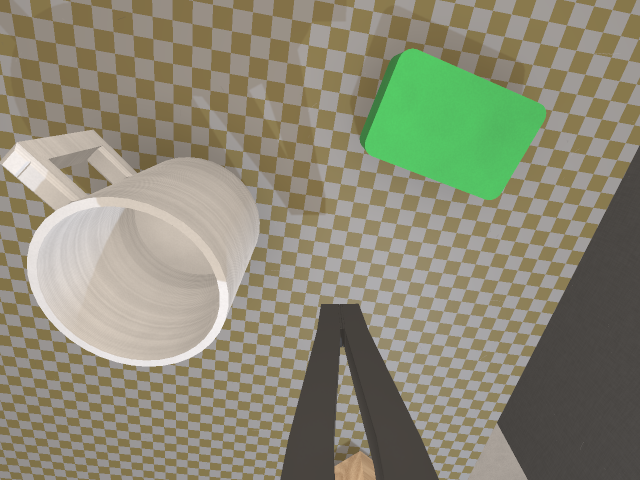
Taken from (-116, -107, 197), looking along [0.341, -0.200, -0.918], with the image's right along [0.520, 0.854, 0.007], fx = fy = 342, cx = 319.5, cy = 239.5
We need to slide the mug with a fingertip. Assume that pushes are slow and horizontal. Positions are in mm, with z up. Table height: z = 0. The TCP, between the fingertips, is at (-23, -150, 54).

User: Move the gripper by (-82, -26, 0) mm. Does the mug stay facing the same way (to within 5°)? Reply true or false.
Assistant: false

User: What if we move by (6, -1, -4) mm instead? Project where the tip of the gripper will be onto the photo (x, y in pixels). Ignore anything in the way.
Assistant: (343, 317)

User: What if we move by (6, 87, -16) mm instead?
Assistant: (494, 226)
